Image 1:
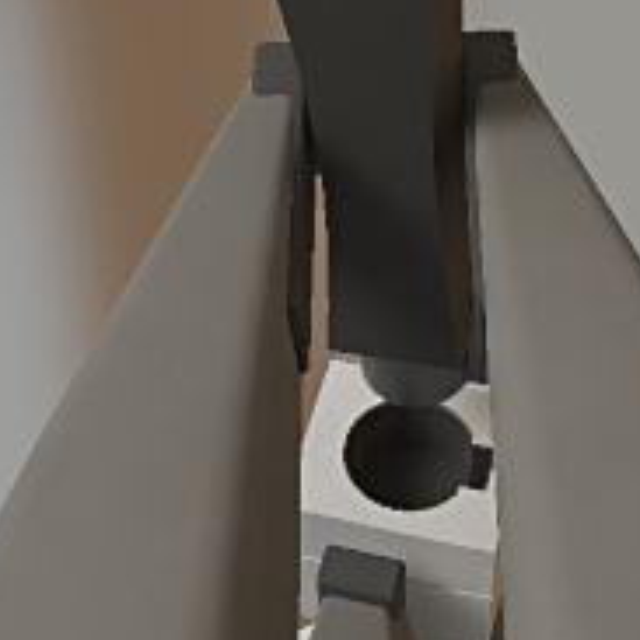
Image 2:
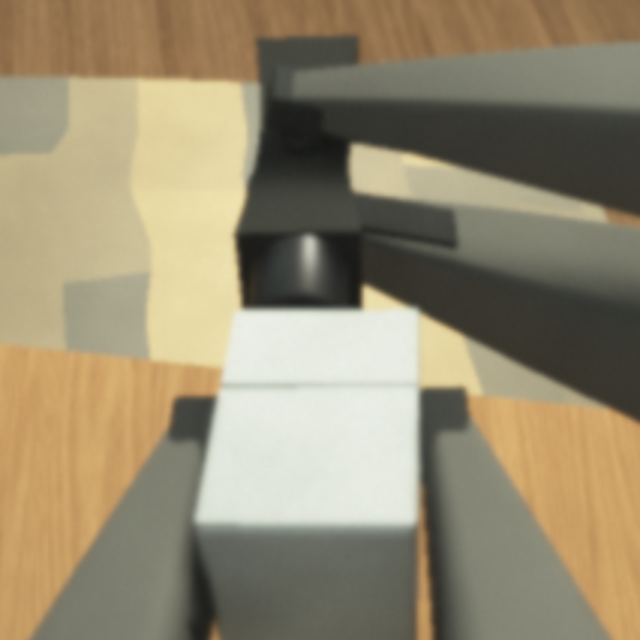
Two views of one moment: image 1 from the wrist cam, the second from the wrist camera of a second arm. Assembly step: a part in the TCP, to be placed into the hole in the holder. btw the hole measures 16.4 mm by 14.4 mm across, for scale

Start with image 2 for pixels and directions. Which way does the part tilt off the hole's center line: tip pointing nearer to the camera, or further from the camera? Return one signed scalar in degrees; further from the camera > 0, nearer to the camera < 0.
4
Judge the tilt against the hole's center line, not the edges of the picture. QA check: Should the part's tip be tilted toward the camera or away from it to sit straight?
The tip should be tilted 4° toward the camera.
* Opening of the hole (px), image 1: [409, 452]
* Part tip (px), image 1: [418, 363]
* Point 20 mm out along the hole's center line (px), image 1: [407, 358]
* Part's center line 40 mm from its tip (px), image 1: [390, 96]
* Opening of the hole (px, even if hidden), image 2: [332, 394]
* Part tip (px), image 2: [297, 332]
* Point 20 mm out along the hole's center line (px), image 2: [341, 292]
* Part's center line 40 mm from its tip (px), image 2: [305, 149]
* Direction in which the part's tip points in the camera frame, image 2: [0.03, 0.72, -0.69]
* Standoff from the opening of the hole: 11.5 mm
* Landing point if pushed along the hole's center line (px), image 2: [289, 393]
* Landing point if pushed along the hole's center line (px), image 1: [418, 416]
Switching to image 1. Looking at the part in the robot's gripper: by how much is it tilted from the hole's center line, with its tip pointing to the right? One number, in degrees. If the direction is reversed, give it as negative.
3
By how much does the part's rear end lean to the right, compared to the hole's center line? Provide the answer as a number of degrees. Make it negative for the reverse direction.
-3
